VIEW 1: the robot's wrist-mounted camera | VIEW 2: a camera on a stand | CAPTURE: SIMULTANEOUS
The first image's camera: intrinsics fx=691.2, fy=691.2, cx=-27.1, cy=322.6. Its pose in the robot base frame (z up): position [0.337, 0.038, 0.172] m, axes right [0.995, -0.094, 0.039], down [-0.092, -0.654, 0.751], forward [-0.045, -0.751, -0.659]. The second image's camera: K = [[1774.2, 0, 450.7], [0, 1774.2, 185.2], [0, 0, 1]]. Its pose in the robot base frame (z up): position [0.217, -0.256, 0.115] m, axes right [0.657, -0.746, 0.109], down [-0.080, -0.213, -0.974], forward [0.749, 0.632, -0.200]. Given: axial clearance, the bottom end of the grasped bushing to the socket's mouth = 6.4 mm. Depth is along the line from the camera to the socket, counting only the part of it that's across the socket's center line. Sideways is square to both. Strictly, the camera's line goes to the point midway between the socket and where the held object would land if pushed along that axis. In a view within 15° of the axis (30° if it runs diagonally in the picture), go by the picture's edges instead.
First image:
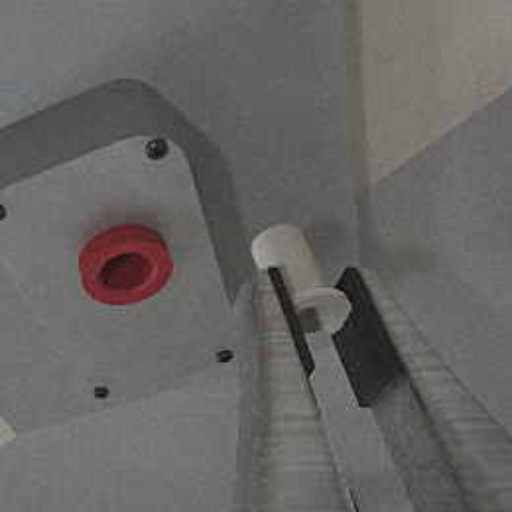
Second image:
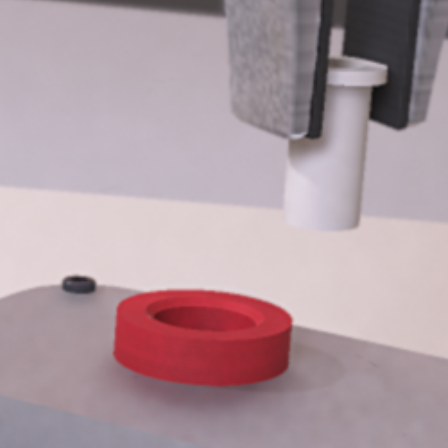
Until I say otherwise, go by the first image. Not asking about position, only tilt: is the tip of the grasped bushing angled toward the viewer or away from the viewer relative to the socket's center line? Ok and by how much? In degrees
0°
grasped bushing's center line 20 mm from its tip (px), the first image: (306,306)
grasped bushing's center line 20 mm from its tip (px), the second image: (332,88)
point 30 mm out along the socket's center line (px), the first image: (151,368)
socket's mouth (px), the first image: (127,274)
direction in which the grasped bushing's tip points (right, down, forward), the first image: [-0.03, -0.75, 0.66]
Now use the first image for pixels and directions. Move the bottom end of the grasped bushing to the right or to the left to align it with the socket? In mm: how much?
left, 34.7 mm
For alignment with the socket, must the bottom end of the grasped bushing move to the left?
yes
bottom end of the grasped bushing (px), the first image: (276,243)
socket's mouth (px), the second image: (205,313)
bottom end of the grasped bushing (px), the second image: (320,221)
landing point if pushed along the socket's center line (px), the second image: (316,263)
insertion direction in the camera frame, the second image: [-0.11, 0.97, 0.20]
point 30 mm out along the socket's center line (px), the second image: (224,87)
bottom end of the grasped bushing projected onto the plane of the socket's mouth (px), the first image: (267,225)
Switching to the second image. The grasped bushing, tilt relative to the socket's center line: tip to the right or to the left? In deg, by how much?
right, 1°
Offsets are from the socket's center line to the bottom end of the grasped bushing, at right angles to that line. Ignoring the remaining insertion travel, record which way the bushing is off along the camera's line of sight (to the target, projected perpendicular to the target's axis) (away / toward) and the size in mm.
Away, 31.4 mm
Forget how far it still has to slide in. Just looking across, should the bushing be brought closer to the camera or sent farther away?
closer
